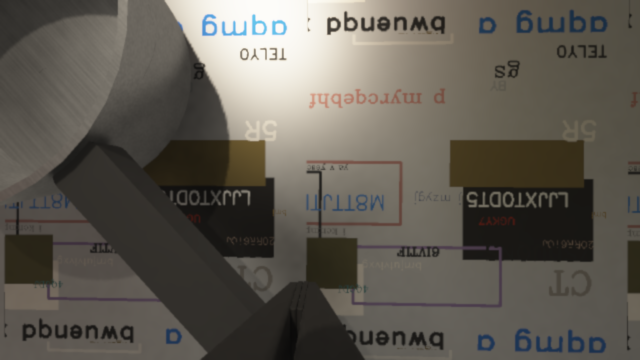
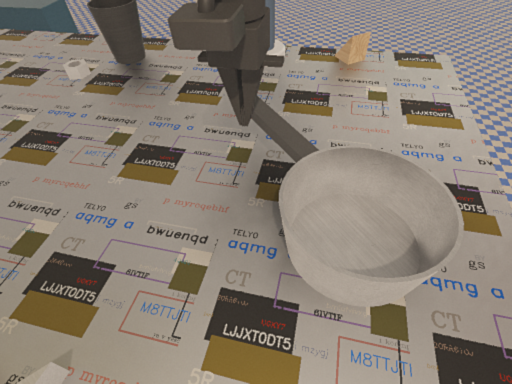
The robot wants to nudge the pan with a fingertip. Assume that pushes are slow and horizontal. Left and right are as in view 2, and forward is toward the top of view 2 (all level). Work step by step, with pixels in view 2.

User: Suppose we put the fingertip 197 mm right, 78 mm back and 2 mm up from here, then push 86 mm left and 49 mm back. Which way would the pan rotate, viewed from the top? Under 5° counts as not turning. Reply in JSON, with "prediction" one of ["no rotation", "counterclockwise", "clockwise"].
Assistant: Center of mass: (350, 221)
Path: (437, 159) to (363, 198)
The line of the push goes through the center of mass.
That leaves almost no lever to turn it.
Answer: {"prediction": "no rotation"}
